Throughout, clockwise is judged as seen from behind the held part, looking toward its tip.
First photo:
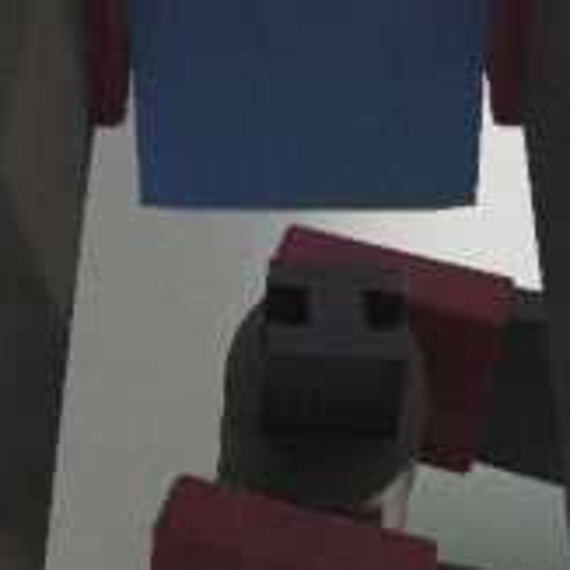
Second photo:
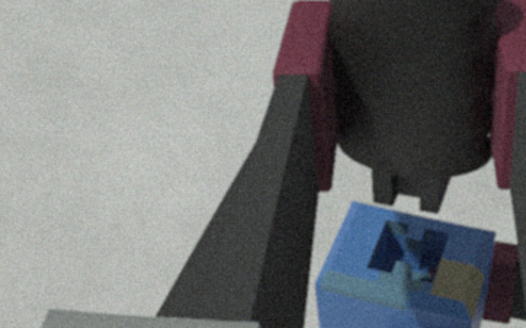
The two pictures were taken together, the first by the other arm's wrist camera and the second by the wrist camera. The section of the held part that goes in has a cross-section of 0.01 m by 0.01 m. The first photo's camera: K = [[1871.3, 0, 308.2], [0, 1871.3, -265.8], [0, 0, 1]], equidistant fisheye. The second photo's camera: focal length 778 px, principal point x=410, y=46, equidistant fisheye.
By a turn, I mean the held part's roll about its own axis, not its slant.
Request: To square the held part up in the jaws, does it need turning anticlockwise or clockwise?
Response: Anticlockwise
